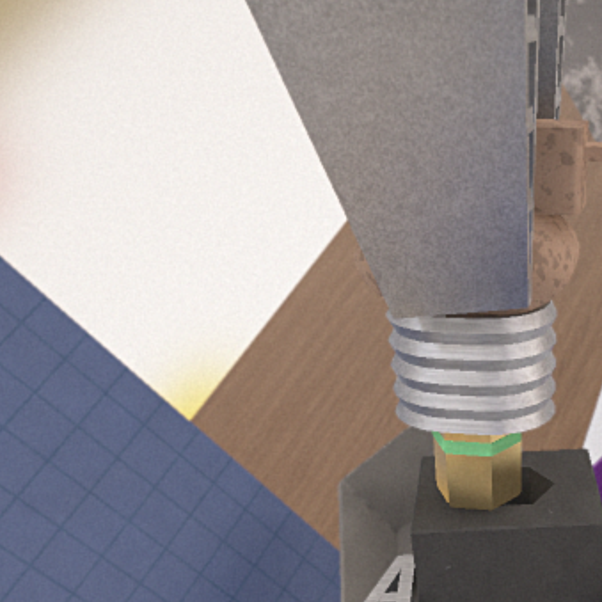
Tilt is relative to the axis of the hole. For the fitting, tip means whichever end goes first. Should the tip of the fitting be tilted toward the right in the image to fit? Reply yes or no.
yes
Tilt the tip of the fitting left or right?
Right
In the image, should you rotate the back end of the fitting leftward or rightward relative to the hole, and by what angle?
Leftward, 1.7°
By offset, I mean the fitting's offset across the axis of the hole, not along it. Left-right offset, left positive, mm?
4.6 mm
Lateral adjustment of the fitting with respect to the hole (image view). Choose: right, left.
Right
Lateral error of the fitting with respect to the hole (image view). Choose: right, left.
Left
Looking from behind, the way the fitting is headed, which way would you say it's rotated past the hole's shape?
Clockwise.
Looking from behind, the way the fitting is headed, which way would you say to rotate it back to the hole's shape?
Counterclockwise.
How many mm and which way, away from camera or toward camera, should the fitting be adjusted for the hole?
4.1 mm away from the camera.
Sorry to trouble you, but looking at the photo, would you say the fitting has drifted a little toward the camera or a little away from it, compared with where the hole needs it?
toward
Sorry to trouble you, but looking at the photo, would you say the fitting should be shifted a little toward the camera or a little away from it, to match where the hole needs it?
away
